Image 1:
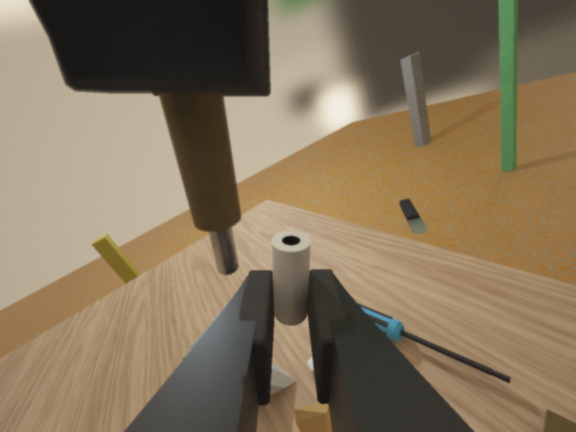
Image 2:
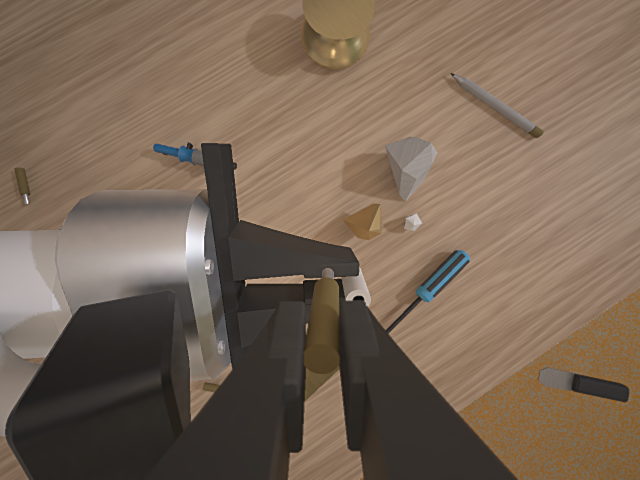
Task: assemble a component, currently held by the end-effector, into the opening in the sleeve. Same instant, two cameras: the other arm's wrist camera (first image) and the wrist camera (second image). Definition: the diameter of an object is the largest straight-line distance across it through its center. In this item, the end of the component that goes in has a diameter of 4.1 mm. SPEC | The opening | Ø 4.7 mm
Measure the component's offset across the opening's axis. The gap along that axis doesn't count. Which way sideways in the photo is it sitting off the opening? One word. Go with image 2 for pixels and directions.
left

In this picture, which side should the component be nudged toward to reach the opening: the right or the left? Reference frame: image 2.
It should be nudged toward the right.

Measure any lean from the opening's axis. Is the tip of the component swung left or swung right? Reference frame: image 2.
It's swung right.

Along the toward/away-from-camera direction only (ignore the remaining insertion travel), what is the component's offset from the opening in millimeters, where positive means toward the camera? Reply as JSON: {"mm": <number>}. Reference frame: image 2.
{"mm": 14.7}

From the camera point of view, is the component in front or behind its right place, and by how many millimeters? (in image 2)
In front, 14.7 mm

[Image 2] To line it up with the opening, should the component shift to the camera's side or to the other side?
the other side

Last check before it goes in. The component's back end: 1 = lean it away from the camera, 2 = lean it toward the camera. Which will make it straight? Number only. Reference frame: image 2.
1

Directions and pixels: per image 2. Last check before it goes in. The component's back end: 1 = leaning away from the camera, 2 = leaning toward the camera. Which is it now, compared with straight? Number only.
2
